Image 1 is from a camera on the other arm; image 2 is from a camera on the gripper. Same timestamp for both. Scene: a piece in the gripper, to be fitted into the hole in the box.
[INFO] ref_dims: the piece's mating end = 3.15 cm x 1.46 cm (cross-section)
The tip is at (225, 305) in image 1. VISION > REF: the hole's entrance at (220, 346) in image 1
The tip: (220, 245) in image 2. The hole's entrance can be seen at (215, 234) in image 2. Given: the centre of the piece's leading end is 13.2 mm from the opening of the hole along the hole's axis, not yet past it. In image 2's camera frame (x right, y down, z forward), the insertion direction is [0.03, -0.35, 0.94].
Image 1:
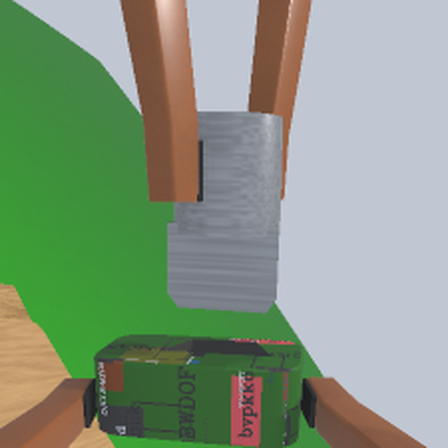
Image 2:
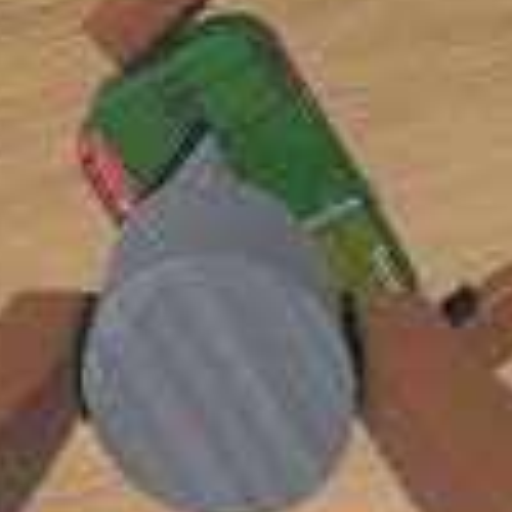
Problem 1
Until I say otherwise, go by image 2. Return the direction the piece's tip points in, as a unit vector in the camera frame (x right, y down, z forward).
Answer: [0.01, -0.31, 0.95]
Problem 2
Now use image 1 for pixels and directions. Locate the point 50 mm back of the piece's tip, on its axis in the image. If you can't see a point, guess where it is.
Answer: (228, 135)
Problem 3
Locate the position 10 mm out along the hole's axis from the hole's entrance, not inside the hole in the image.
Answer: (220, 314)
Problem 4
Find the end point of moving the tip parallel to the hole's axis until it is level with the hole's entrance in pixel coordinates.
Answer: (224, 348)
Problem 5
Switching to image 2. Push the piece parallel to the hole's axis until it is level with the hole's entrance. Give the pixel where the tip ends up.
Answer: (221, 217)
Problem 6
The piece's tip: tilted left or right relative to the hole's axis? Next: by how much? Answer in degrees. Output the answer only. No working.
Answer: left, 1°
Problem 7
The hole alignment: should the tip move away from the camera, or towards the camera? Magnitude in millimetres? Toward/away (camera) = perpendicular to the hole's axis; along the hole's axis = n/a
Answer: away, 3 mm
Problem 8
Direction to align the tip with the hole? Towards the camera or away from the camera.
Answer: away
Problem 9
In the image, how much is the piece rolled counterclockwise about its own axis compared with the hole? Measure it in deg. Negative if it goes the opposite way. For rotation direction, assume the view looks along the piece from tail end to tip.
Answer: -1
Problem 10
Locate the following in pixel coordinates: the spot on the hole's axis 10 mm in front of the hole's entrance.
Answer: (214, 255)
